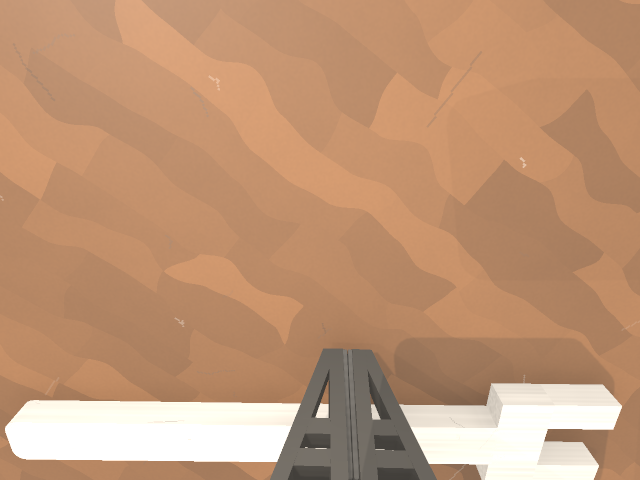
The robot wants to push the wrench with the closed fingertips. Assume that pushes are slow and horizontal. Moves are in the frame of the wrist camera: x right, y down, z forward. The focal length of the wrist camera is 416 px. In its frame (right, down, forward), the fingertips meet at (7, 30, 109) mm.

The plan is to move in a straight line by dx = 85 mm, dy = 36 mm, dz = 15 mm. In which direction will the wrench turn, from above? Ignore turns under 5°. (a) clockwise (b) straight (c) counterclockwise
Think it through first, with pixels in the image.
The push goes from (346, 354) to (626, 460).
In the image, it goes mostly right.
The center of mass is at (336, 433).
The push's line passes above the center of mass.
Pushing right, above the center of mass, turns it clockwise.
Answer: a
